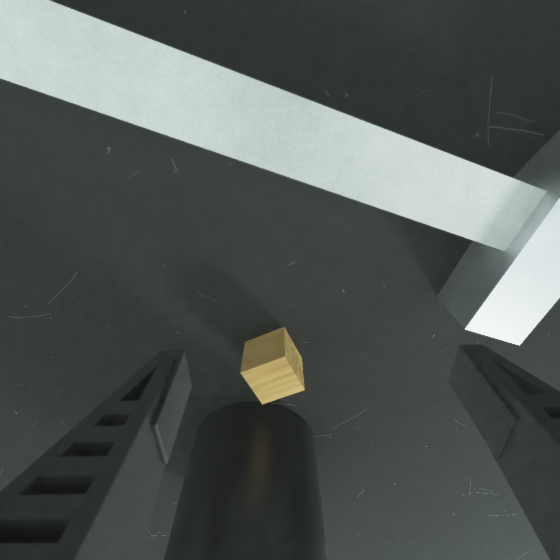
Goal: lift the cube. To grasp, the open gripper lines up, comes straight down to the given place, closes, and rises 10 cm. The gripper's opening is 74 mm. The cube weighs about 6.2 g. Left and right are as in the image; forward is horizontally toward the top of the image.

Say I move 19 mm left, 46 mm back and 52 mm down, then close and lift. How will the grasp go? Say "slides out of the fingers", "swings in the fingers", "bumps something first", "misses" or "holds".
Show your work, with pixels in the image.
Open fingertips: [187, 364] and [340, 361]
Their height above the table: 10 mm
Way in: clear.
The fingers overlap it by 12 mm from their tips.
Width at the pads: 28 mm
Once gripped, the pads press on it head-on.
Weight: about 6.2 g
Center of mass: [273, 364], 0 mm horizontally from the middle of where it's gripped
The pads can hold that.
Answer: holds

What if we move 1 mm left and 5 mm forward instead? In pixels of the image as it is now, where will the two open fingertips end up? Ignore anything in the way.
[182, 355] and [453, 350]

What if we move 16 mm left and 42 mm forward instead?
[89, 222] and [425, 215]

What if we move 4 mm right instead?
[202, 368] and [467, 363]

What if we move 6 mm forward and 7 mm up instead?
[179, 369] and [470, 363]

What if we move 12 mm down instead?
[197, 342] and [435, 338]

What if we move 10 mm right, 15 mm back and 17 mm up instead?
[218, 459] and [509, 455]

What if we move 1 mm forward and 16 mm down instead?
[200, 330] and [430, 325]
